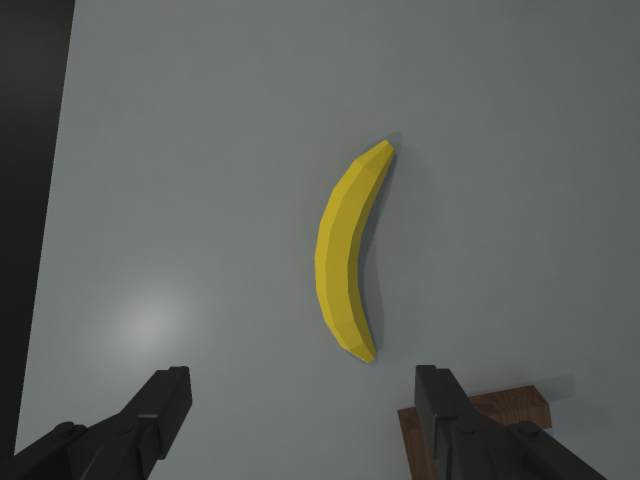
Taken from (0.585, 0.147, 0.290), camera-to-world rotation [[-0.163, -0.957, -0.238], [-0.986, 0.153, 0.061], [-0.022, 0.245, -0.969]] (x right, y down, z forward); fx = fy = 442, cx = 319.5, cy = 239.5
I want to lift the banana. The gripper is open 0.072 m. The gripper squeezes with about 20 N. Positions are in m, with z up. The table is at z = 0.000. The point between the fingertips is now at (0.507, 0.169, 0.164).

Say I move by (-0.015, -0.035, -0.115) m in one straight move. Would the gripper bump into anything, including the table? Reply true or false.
false

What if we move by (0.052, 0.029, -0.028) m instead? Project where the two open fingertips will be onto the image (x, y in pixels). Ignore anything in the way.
(103, 225) and (302, 222)

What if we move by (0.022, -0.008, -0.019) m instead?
(216, 297) and (421, 295)

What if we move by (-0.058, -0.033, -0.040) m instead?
(322, 438) and (488, 438)

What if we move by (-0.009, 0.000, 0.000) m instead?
(197, 409) and (417, 408)
